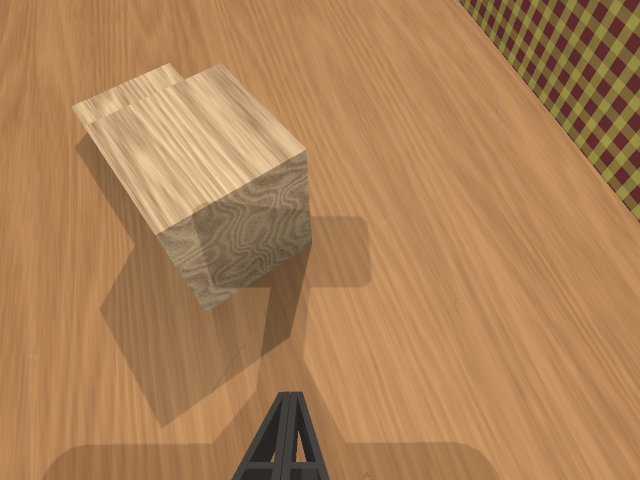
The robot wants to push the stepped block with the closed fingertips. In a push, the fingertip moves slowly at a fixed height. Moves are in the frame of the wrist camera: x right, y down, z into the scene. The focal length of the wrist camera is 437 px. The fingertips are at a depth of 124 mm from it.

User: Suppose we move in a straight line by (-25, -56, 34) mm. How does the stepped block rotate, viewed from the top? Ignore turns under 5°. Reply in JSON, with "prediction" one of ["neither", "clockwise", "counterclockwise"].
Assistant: {"prediction": "neither"}

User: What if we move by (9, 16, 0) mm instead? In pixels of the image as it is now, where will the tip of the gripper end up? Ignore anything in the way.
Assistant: (324, 464)

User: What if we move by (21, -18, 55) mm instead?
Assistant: (351, 312)
